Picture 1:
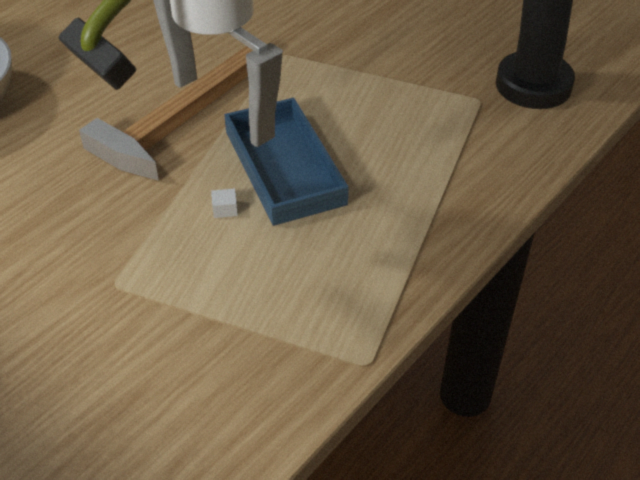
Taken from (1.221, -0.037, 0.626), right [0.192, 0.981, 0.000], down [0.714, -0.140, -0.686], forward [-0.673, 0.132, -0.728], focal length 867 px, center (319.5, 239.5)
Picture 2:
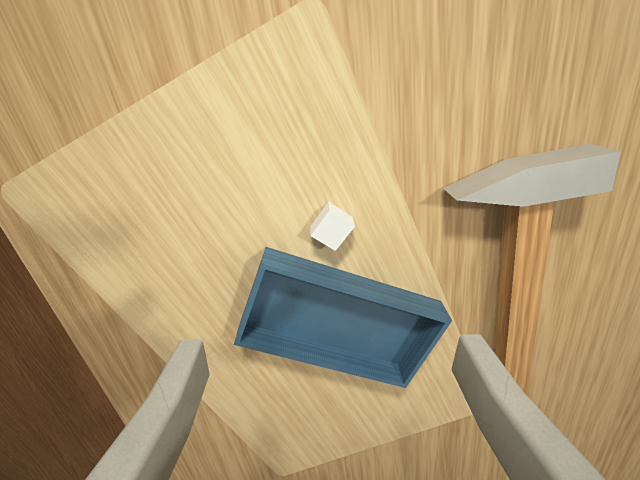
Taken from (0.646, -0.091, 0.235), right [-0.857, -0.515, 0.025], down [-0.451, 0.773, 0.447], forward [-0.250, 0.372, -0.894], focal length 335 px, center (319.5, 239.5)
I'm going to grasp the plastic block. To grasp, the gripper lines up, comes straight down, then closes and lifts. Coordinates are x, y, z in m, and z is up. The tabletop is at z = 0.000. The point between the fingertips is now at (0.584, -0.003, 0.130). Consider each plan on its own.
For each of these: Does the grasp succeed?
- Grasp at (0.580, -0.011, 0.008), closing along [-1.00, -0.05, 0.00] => Yes
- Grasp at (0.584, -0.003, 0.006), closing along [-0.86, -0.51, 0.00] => Yes
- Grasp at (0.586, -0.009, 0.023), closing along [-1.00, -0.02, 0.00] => No
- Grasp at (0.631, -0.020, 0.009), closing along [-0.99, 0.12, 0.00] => No
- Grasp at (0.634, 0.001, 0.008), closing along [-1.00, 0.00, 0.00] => No
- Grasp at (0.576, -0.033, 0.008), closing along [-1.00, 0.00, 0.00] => No
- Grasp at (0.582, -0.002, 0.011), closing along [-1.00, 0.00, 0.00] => Yes
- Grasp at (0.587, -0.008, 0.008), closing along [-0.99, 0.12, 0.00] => Yes
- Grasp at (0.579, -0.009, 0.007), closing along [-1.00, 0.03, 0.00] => Yes
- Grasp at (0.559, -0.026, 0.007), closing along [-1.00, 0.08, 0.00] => No
